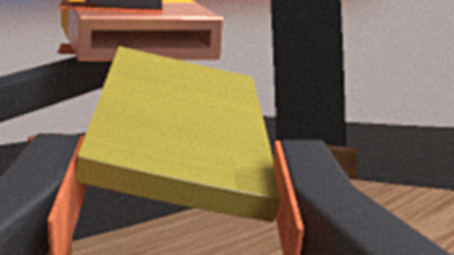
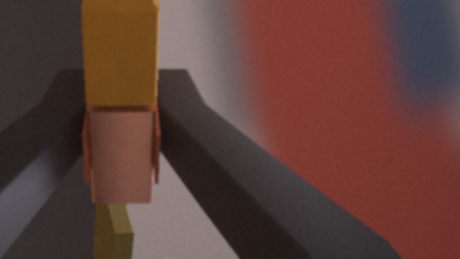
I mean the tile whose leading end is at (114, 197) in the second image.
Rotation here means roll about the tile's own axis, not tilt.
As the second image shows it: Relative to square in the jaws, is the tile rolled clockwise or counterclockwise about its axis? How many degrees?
Counterclockwise, 12 degrees
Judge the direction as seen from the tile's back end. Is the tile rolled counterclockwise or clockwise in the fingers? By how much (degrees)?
Clockwise, 12 degrees
